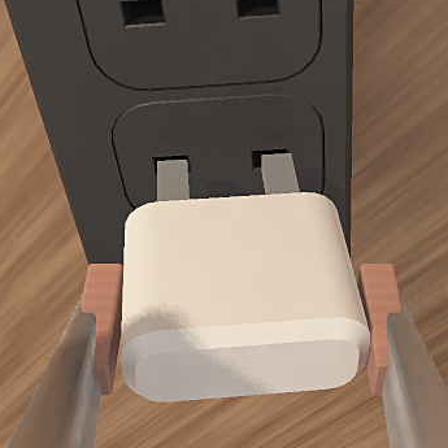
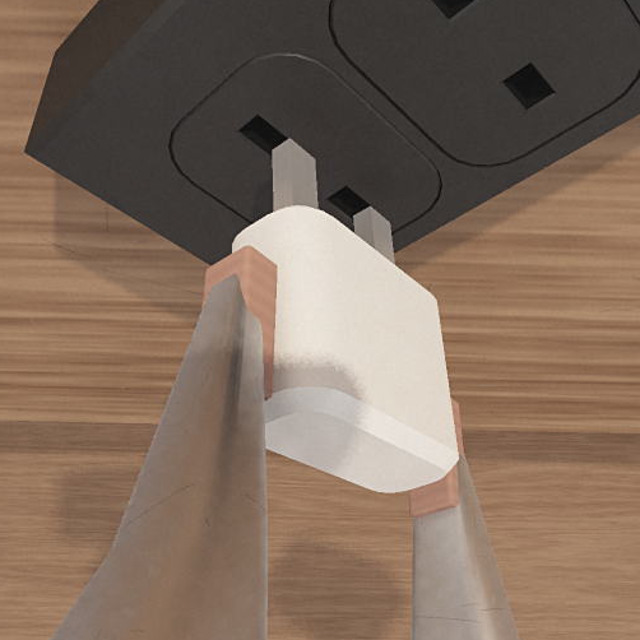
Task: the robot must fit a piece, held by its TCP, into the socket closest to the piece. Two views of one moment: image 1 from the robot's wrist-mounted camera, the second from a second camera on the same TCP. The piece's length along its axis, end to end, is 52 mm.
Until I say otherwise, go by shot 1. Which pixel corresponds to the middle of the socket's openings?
(220, 162)
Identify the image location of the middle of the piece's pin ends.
(224, 162)
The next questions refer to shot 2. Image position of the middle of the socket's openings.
(309, 172)
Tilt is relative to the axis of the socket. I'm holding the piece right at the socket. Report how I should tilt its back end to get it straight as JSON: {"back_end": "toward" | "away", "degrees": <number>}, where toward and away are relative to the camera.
{"back_end": "toward", "degrees": 2}
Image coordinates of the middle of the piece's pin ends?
(334, 186)
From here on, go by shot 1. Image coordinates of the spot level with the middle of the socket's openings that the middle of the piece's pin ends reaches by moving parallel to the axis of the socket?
(224, 144)
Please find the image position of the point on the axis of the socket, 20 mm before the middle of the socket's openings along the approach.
(219, 229)
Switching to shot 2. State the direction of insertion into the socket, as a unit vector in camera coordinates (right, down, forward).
[0.01, -0.87, 0.49]
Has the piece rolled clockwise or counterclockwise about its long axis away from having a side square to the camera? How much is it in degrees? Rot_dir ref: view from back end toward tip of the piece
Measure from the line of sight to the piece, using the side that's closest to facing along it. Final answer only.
36° counterclockwise
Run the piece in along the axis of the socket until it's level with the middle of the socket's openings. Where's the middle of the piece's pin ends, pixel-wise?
(335, 161)
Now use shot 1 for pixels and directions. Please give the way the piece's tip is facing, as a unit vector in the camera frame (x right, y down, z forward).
[-0.09, -0.62, 0.78]
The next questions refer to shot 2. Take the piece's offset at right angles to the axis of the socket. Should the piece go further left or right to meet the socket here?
left
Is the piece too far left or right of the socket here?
right
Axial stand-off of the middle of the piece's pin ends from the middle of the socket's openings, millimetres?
6.1 mm
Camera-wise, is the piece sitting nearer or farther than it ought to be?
nearer
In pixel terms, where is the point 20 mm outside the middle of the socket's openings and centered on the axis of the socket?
(304, 257)
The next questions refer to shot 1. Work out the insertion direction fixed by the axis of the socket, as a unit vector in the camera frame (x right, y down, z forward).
[0.00, -0.65, 0.76]
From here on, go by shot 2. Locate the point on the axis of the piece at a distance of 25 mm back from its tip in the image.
(343, 304)
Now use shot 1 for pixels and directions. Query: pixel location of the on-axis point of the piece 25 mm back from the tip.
(234, 248)
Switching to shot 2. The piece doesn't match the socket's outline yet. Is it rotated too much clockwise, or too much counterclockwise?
It's rotated too much clockwise.
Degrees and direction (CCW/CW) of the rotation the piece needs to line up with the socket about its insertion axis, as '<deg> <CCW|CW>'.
5 CCW
